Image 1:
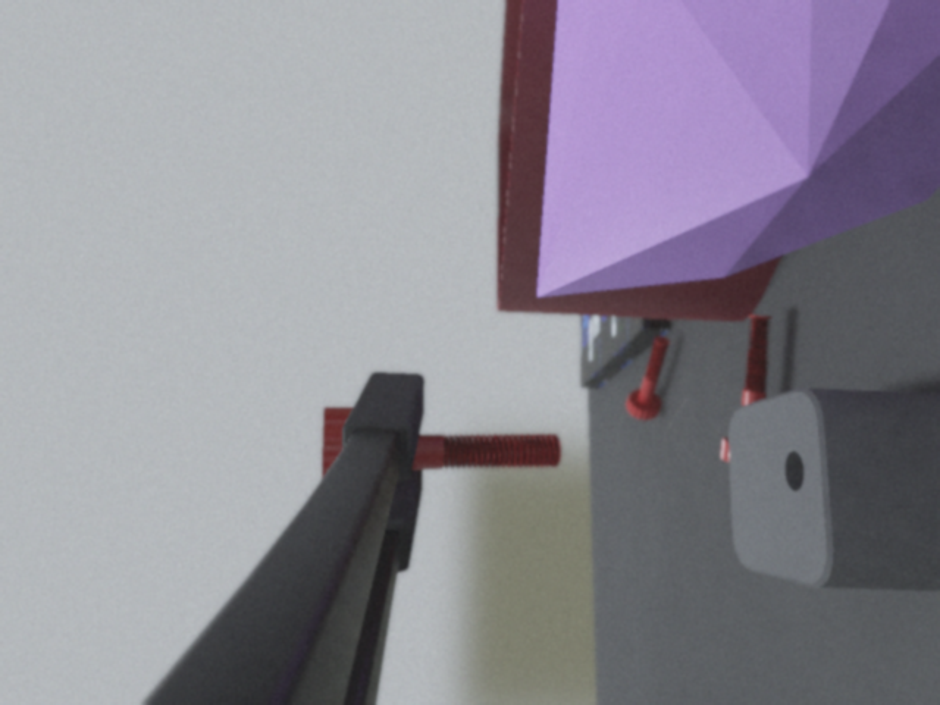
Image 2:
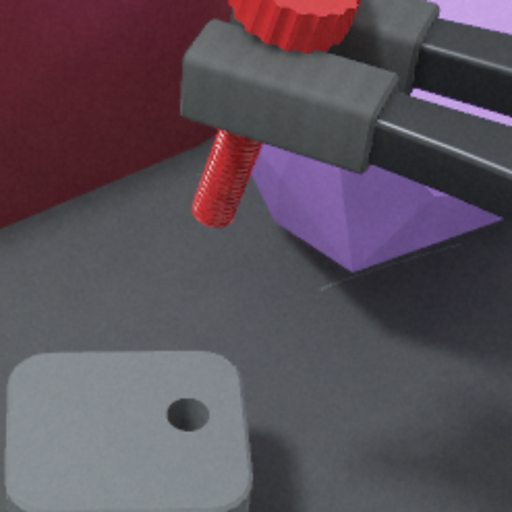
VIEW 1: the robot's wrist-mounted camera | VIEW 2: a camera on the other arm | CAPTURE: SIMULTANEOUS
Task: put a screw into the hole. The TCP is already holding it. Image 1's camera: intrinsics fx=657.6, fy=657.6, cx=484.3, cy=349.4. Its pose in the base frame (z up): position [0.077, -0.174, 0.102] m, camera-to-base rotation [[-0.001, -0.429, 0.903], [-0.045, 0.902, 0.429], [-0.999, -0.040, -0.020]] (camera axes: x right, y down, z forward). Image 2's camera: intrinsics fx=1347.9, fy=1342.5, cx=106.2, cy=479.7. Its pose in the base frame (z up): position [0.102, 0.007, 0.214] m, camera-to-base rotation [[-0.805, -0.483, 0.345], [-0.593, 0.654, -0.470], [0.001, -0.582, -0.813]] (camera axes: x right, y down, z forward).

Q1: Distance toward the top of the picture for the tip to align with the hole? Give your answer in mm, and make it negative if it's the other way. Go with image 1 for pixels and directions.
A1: -2.0

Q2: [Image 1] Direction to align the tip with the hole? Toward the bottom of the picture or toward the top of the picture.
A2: Down

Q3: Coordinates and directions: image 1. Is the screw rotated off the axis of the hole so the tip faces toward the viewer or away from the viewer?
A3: Away

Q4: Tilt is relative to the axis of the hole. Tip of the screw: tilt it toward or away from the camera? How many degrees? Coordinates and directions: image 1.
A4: Toward, 11°

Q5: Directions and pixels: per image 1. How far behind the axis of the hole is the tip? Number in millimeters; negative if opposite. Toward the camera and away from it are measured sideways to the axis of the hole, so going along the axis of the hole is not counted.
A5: -1.2

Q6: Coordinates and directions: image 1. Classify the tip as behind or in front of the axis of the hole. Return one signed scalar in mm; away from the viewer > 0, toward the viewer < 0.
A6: -1.2

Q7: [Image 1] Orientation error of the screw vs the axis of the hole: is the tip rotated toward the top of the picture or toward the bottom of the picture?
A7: Up

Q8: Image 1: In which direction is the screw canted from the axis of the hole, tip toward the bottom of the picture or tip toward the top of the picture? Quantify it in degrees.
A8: Up, 3°
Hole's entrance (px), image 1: [794, 470]
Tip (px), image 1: [556, 450]
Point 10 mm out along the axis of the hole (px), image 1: [737, 468]
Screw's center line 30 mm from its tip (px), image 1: [378, 452]
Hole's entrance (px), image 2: [187, 414]
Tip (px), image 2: [212, 213]
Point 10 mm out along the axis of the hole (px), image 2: [191, 374]
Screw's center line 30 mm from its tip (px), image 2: [279, 36]
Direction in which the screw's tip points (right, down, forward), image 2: [-0.20, 0.53, 0.83]
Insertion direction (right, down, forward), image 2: [0.00, 0.58, 0.81]
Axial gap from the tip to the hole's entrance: 41.5 mm
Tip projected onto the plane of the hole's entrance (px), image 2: [195, 405]
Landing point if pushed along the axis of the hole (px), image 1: [797, 459]

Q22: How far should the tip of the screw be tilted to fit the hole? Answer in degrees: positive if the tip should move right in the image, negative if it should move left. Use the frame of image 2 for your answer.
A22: +12°

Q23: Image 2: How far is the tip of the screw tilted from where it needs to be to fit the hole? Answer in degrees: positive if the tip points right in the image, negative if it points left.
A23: -12°
